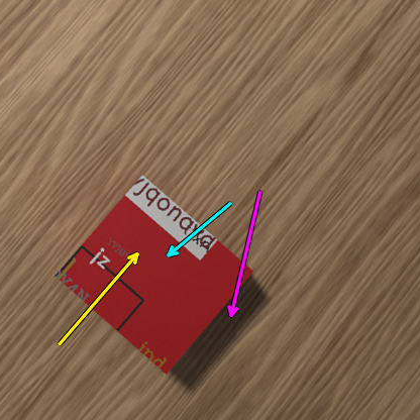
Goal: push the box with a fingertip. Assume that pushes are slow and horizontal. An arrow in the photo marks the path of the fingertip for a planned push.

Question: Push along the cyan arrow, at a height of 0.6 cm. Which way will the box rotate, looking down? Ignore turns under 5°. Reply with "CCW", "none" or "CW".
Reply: none
